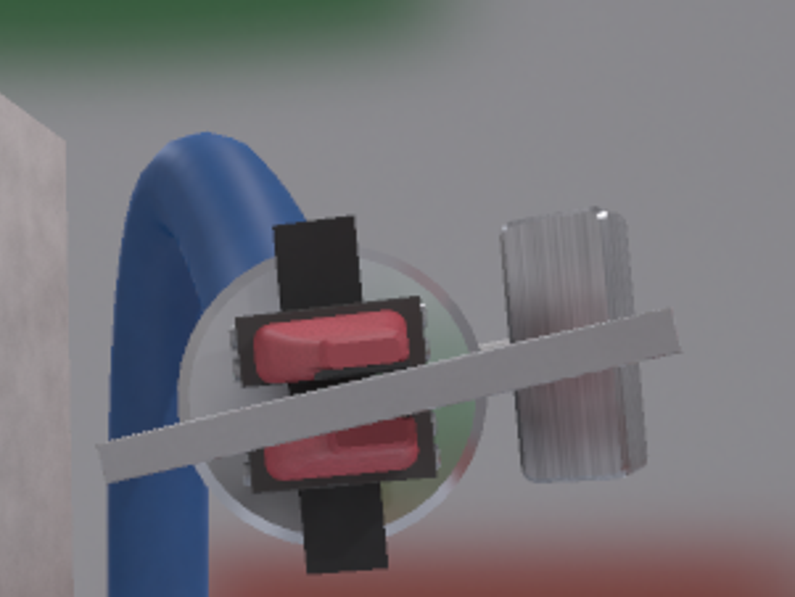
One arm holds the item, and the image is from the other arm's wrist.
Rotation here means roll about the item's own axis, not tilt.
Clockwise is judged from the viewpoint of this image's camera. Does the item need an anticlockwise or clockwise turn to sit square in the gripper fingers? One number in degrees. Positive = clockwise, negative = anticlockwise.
7.6

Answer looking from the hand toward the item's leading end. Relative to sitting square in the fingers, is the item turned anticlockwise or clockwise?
clockwise

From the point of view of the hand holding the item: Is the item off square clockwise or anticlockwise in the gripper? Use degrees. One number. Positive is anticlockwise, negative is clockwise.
-7.6

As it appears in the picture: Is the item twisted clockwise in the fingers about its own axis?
no

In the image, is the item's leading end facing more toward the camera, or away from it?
toward
